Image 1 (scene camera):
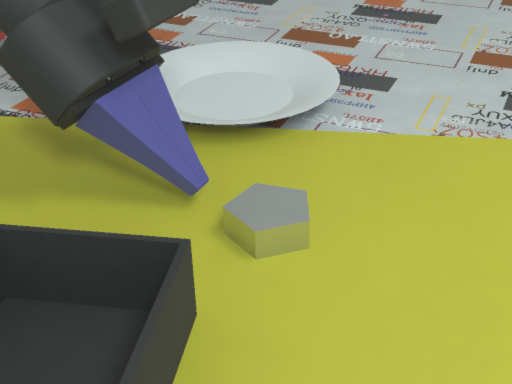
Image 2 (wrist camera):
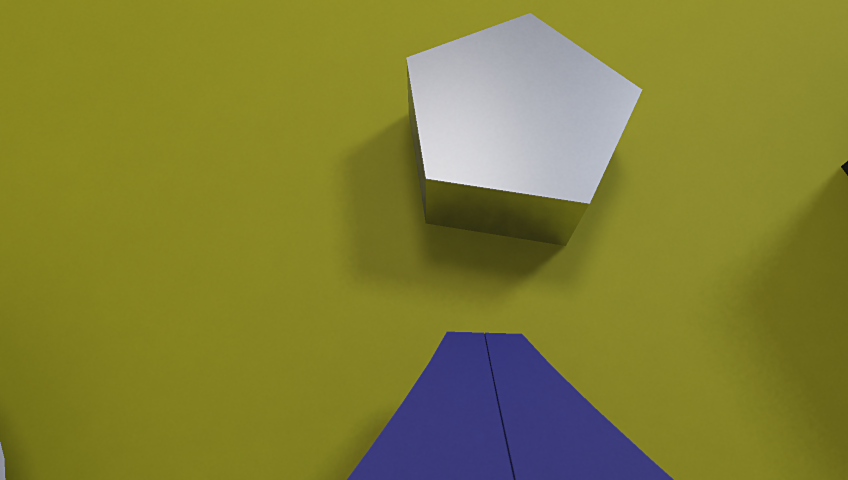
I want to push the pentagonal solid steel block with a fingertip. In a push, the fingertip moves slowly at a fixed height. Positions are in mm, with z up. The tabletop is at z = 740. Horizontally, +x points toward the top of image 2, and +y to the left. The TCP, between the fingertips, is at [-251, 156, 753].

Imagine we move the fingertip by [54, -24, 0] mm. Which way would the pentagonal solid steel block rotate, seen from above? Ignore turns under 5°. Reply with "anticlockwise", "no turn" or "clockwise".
anticlockwise

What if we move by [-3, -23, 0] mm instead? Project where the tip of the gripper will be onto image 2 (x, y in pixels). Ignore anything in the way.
[612, 367]
